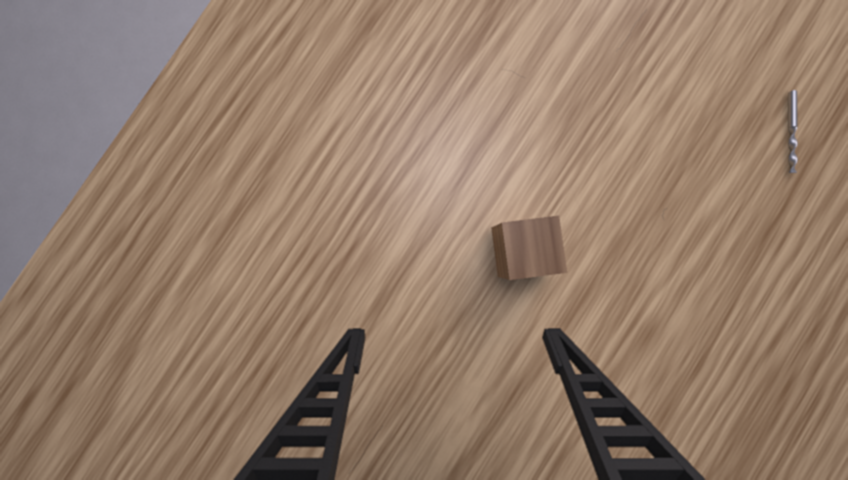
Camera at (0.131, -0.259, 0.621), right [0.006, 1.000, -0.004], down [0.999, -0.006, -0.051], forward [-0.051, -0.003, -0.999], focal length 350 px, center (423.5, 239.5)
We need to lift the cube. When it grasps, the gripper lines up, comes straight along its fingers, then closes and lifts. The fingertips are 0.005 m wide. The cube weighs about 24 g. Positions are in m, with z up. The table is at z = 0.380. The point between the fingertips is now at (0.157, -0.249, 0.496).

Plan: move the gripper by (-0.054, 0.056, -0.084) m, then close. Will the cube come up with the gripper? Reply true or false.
false

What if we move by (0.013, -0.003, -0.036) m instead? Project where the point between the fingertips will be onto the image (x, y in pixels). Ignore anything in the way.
(439, 344)

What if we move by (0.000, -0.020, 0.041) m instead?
(380, 370)
